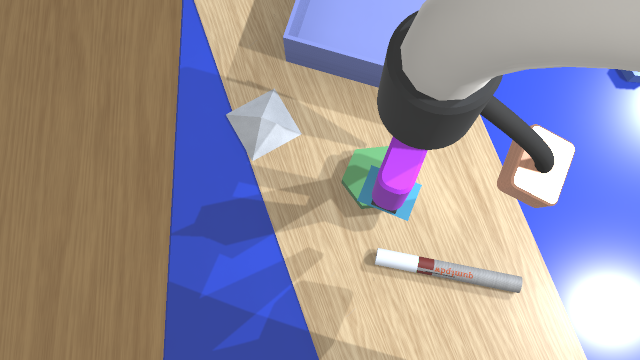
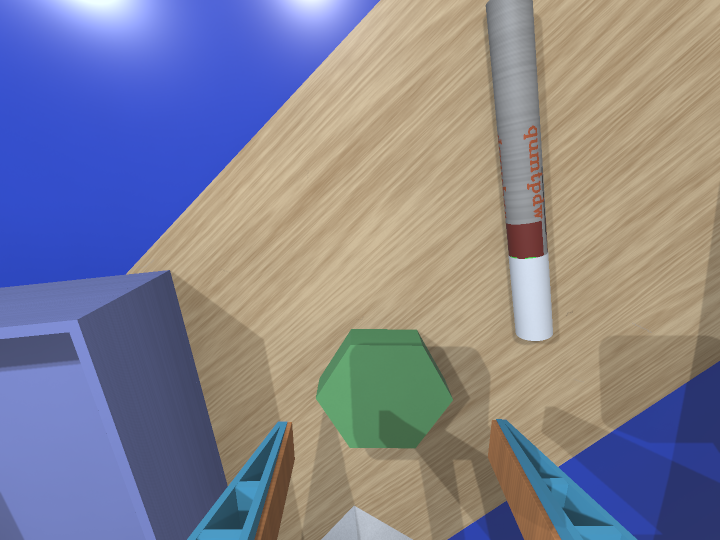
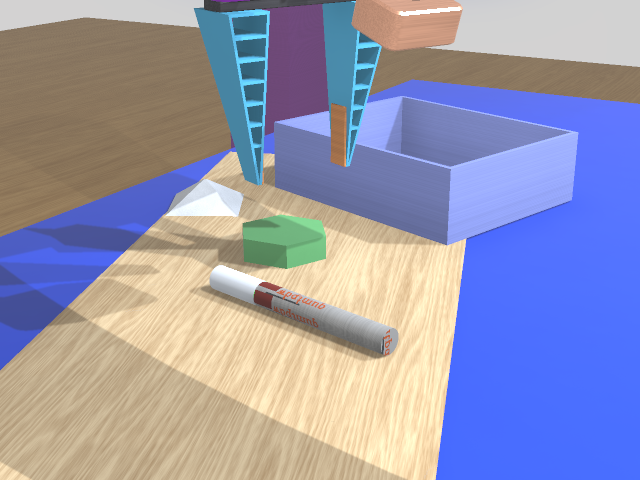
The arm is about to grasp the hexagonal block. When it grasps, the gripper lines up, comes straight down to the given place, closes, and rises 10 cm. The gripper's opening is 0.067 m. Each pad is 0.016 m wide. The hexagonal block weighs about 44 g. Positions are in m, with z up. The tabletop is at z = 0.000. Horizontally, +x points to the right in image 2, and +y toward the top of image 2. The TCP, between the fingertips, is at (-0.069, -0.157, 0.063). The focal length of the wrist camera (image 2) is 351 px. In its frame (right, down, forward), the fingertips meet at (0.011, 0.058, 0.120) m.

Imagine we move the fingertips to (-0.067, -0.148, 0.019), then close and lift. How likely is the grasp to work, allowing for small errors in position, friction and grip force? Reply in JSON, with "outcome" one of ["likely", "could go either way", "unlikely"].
{"outcome": "unlikely"}
